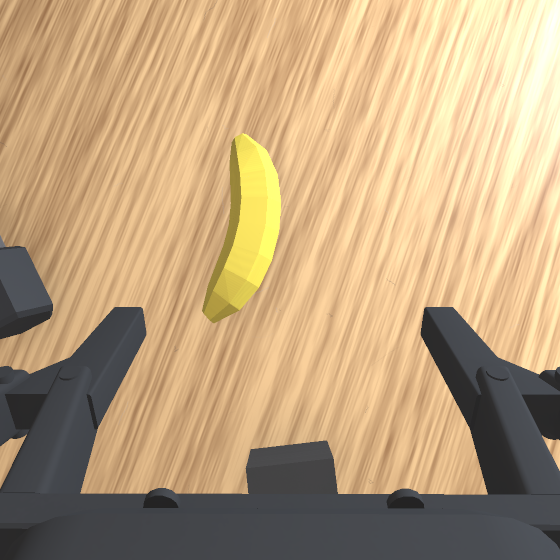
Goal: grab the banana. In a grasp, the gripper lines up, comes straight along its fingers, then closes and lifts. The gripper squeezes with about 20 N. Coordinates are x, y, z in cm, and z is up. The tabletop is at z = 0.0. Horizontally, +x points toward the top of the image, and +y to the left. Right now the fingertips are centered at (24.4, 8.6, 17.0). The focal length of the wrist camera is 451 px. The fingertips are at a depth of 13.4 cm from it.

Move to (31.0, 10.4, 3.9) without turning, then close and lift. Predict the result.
The fingers miss it, and close on air.
